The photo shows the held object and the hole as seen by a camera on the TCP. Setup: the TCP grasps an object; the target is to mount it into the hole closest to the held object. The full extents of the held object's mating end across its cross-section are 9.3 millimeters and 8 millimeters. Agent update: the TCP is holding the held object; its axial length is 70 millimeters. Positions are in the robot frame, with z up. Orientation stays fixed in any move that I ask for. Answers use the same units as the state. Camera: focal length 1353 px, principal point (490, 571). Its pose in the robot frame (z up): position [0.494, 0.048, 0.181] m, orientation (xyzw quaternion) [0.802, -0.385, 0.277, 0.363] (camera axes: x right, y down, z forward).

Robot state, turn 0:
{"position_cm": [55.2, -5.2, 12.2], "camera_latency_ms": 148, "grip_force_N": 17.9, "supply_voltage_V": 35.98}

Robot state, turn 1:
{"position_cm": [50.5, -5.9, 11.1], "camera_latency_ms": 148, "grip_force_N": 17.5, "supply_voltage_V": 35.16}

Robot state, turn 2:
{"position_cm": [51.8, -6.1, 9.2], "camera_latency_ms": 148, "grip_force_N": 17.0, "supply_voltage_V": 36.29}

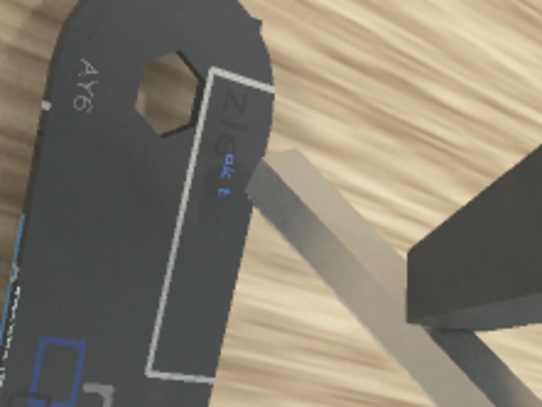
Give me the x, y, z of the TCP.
[51.8, -6.1, 9.2]
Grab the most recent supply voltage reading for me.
36.29 V
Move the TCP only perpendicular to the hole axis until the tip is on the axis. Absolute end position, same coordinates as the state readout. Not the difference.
[51.8, -4.9, 9.2]
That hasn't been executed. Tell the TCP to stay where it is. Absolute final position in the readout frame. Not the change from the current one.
[51.8, -6.1, 9.2]
